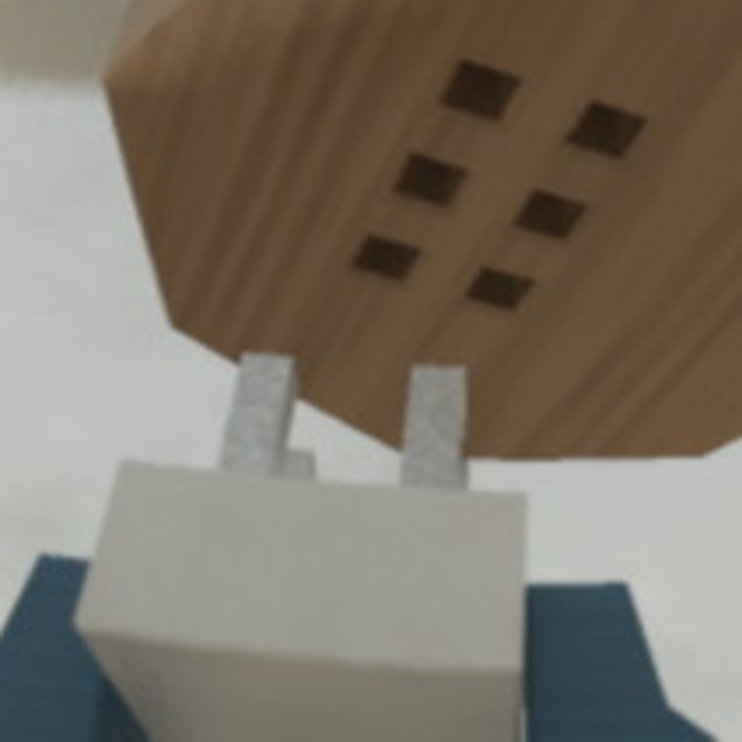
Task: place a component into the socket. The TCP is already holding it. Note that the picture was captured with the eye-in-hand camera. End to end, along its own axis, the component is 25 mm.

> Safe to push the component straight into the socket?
No. Swing the component's back end 3° to the right, pivoting on its leading end. Roll it 23° clockwise, as seen from its back end. Move the component 9.2 mm to the right and 1.0 mm toward the viewer. Then guide it straight in.
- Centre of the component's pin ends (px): x=368, y=466
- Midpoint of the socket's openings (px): x=491, y=204
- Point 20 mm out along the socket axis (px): x=489, y=382
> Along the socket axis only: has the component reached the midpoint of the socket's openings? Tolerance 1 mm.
No
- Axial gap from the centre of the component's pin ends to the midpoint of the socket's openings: 28.1 mm
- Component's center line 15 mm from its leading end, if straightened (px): x=355, y=639
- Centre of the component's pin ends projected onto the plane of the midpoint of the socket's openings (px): x=391, y=205
